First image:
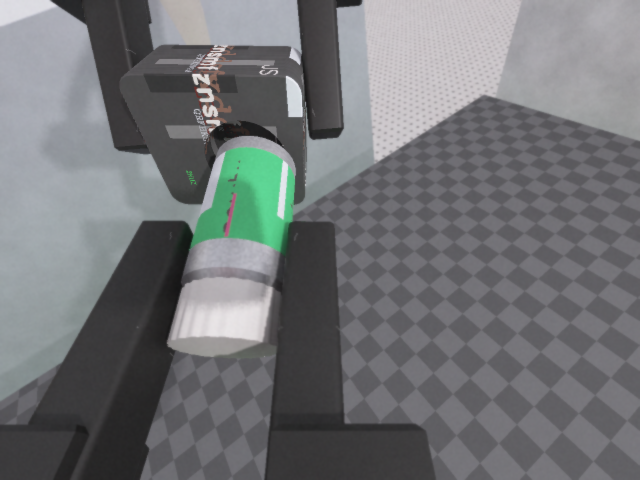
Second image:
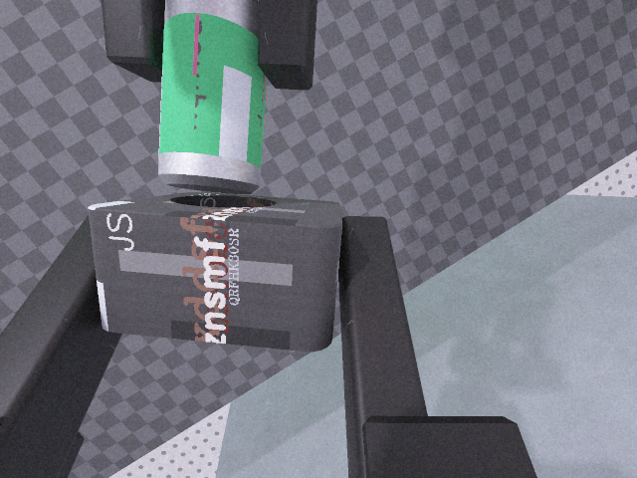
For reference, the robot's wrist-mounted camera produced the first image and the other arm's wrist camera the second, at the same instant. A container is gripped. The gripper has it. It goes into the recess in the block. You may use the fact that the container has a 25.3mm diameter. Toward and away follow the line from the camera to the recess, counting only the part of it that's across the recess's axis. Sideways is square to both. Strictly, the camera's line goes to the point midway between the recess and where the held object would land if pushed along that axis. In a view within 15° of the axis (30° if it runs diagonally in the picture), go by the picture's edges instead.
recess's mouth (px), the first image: (247, 160)
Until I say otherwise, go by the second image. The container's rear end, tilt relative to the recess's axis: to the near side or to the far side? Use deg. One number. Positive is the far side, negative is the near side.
8
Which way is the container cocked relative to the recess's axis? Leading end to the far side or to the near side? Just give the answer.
near side
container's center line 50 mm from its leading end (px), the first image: (232, 314)
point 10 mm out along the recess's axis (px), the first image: (241, 178)
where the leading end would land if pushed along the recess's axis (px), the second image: (211, 199)
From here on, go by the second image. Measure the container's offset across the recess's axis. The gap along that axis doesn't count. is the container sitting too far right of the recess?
no
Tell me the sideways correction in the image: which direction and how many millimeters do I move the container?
Right, 3.7 mm
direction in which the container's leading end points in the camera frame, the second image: [-0.08, 0.99, 0.07]
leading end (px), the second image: (211, 189)
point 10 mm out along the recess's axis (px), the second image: (225, 163)
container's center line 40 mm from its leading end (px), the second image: (219, 34)
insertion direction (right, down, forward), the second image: [-0.07, 0.97, 0.23]
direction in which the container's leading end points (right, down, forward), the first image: [0.00, -0.85, 0.53]
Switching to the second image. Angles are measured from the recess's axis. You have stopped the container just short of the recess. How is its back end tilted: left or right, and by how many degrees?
Right, 4°
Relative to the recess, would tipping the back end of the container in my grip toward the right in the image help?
No
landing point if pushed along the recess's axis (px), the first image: (258, 159)
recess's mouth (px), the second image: (226, 200)
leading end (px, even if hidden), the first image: (257, 164)
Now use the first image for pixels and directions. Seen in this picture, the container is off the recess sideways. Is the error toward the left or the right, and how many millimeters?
Toward the right, 3.5 mm
